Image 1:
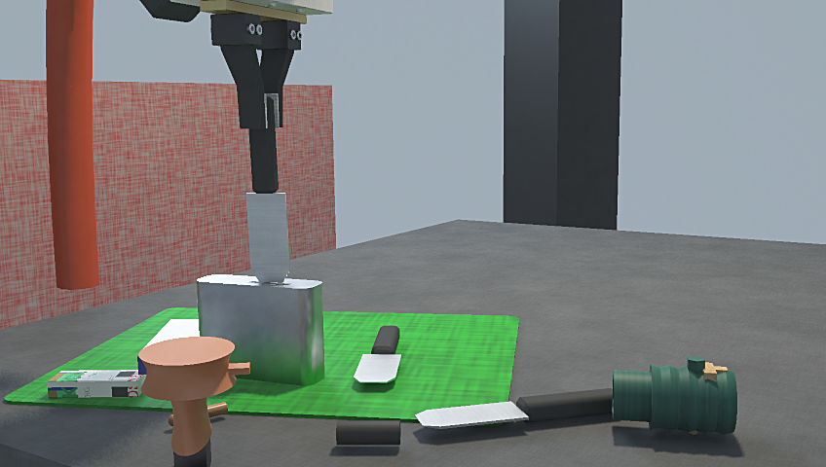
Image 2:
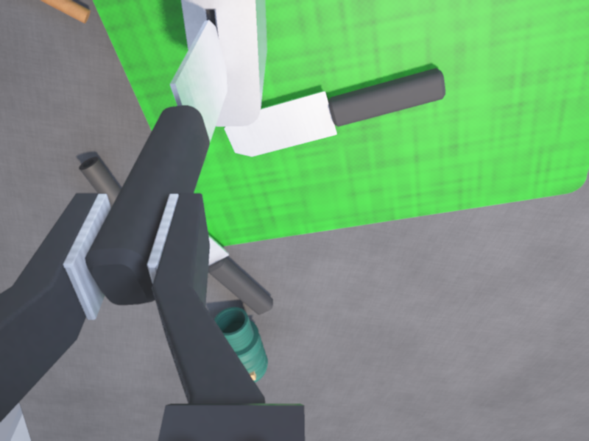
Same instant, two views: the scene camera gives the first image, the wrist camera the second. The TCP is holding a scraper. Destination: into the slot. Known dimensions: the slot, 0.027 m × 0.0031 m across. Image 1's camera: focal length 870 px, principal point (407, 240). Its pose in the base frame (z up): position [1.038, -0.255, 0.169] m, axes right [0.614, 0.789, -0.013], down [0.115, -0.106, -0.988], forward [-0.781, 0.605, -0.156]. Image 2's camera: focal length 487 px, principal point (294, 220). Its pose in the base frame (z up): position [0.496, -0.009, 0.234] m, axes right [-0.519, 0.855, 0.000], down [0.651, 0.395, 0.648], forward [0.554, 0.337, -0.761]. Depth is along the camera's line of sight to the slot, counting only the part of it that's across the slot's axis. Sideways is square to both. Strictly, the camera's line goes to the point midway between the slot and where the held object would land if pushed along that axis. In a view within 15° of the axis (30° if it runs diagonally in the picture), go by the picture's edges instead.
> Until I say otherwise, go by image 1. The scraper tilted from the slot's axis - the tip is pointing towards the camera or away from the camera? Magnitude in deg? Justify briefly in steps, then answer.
If it were straight, the scraper would be seen about 79° from end-on
It's seen about 76° from end-on
Its rear end leans 79 - 76 = 3° towards the camera, so its tip points away from the camera
=> 3° away
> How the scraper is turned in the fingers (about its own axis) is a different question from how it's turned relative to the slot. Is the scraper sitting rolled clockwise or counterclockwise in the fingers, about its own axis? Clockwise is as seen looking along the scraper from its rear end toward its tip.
counterclockwise
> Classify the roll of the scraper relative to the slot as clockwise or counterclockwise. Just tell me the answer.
counterclockwise
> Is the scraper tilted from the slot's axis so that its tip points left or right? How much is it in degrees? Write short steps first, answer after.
Tip at (271, 282)
50 mm back along its center line: (266, 202)
If it were straight, that would be at (268, 202)
The difference has a component of 1.8 px left
At about 1.66 px/mm, that's 1.8 / 1.66 = 1.1 mm
Its rear end leans asin(1.1 / 50) = 1° that way, so its tip points right
=> 1° right
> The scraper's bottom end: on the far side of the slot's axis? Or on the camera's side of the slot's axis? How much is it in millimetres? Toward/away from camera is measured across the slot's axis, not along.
2.0 mm to the far side
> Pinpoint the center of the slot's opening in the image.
(269, 283)
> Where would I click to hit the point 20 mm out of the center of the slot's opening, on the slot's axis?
(268, 251)
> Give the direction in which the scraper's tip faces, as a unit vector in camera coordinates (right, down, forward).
[0.03, 0.98, 0.20]
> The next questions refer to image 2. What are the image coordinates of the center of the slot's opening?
(214, 49)
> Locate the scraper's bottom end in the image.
(220, 48)
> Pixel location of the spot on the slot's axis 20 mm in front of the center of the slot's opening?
(206, 72)
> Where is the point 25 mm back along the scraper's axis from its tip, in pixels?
(207, 78)
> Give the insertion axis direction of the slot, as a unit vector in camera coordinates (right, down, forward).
[0.00, -0.65, 0.76]
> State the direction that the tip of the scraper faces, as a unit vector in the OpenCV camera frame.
[0.05, -0.65, 0.76]
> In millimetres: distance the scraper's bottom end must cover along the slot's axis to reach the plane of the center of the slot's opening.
0.2 mm
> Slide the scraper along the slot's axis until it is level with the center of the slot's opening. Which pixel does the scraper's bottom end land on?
(220, 48)
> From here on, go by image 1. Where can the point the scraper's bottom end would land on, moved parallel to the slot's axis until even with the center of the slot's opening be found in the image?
(271, 282)
